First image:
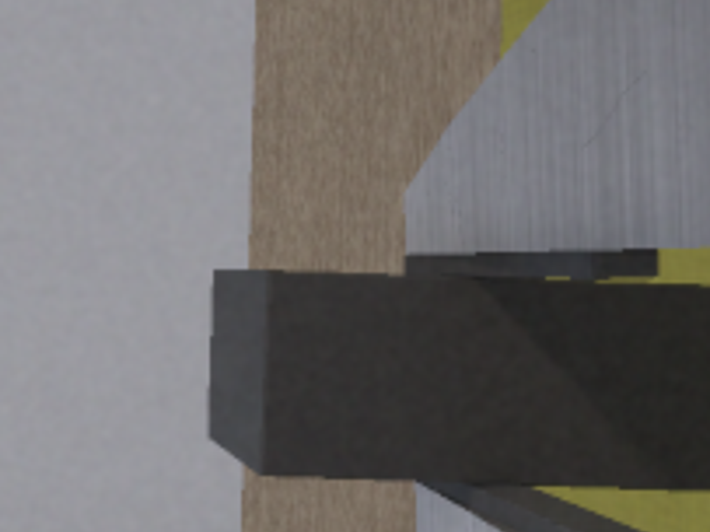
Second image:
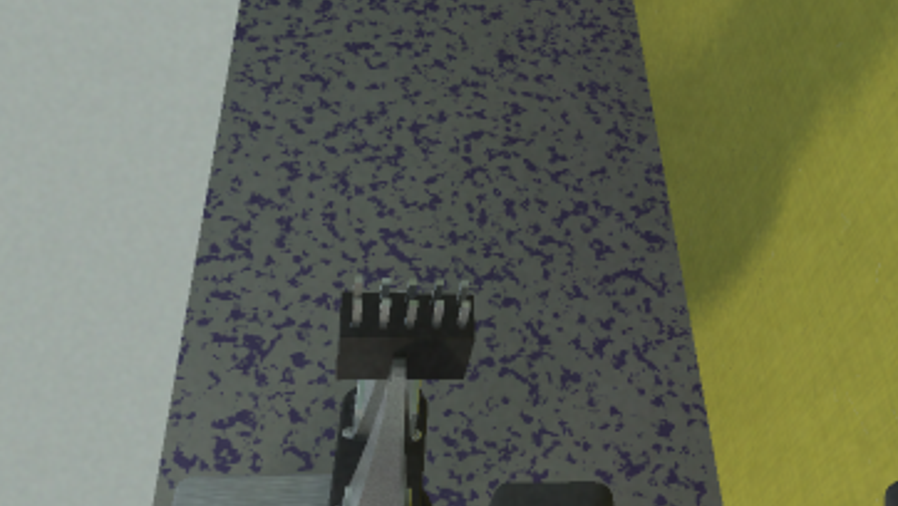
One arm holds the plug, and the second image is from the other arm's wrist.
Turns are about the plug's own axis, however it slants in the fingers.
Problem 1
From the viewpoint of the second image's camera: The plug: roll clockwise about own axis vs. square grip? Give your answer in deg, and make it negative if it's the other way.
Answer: -4

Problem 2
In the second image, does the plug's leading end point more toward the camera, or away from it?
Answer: toward
